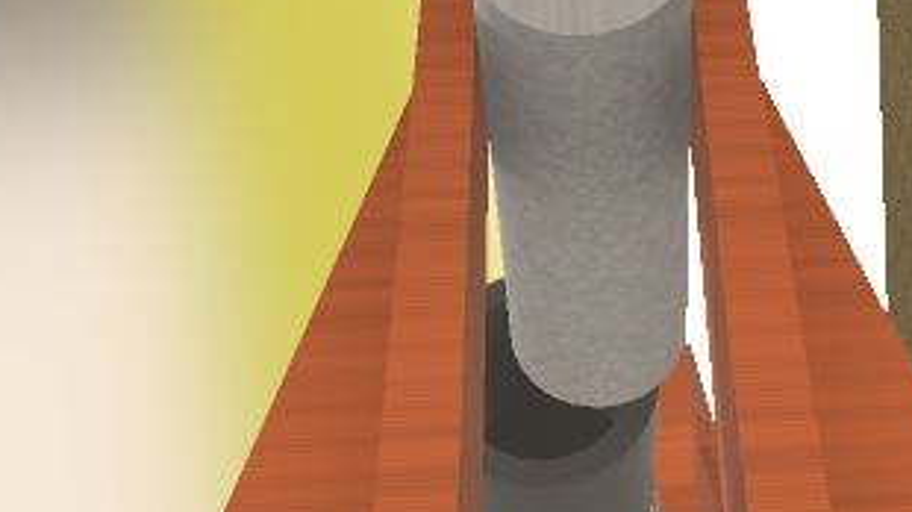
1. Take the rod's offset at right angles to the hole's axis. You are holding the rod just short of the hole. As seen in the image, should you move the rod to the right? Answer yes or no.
No

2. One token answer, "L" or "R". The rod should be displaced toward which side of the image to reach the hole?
L

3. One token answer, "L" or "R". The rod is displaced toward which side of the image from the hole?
R

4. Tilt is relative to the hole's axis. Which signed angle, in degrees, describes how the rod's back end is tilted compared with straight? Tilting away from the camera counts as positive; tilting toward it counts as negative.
+4°
